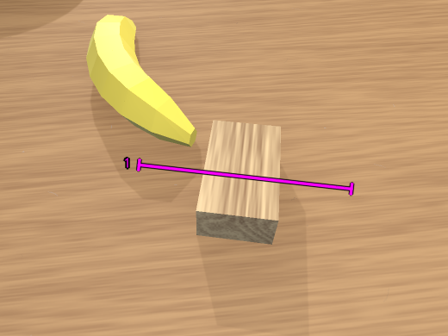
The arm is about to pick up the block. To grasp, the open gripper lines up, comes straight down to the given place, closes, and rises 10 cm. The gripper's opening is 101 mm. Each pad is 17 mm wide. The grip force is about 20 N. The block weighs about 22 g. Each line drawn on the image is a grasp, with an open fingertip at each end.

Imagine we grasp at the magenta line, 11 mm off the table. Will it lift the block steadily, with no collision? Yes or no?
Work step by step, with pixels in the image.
Open fingertips: (139, 164) and (351, 188)
Way in: clear.
The fingers overlap it by 8 mm from their tips.
Width at the pads: 33 mm
Once gripped, the pads press on it head-on.
Weight: about 22 g
Center of mass: (240, 178), 0 mm horizontally from the middle of where it's gripped
The pads can hold that.
Answer: Yes
